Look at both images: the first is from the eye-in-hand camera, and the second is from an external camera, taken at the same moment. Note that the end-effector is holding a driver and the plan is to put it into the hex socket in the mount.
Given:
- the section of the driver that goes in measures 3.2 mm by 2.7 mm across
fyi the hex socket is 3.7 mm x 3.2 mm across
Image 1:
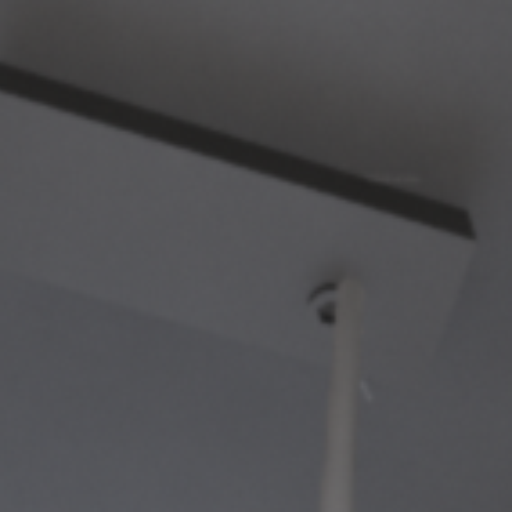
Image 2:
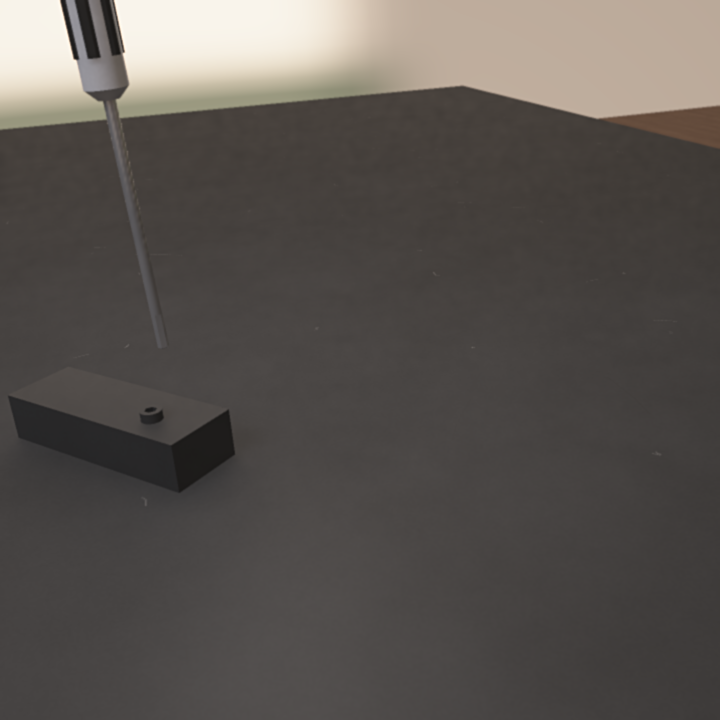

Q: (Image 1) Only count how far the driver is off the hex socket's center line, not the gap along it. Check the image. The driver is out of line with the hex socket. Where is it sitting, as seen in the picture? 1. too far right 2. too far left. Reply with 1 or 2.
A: 1
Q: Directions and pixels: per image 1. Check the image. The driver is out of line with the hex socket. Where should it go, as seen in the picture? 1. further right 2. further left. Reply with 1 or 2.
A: 2
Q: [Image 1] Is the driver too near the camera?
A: Yes
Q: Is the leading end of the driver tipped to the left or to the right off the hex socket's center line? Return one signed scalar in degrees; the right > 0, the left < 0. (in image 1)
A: 2
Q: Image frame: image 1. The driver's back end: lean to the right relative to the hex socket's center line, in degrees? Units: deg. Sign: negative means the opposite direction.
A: -2
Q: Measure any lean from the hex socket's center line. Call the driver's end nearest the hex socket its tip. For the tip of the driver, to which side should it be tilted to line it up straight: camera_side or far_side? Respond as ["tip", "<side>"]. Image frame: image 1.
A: ["tip", "far_side"]
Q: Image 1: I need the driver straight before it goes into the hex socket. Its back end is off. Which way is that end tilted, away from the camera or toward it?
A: Away from the camera.
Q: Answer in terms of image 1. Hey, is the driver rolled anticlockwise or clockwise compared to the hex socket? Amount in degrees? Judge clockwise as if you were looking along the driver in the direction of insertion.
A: Unclear from this view: somewhere between 8 degrees clockwise and 24 degrees anticlockwise. A closer look or another angle would help.
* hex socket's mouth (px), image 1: (331, 313)
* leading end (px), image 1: (350, 289)
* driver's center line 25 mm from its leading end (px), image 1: (345, 373)
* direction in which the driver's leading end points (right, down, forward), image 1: [0.06, -0.47, 0.88]
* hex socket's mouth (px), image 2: (150, 409)
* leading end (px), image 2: (163, 346)
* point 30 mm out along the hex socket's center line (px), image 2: (131, 307)
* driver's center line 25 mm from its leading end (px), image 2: (144, 261)
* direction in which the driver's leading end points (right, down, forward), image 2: [0.10, 0.90, 0.42]
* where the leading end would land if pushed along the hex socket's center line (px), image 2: (172, 396)
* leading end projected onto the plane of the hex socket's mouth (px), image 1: (349, 250)
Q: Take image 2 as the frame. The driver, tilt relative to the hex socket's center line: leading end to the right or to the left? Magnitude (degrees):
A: 3 degrees right
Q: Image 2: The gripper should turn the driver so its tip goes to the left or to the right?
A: So the tip goes to the left.
